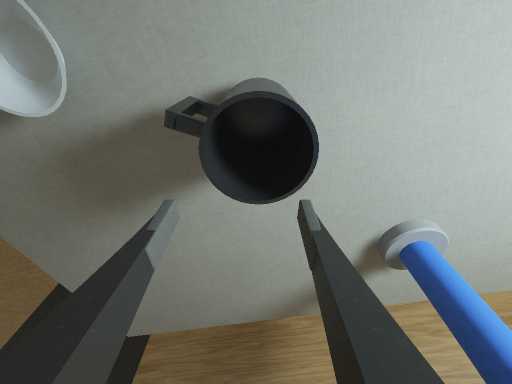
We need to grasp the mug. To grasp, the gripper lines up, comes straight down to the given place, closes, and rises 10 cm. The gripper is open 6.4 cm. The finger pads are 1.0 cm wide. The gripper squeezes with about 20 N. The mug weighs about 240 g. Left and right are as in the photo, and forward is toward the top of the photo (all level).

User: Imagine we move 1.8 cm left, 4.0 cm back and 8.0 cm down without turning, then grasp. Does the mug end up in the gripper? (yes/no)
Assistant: no
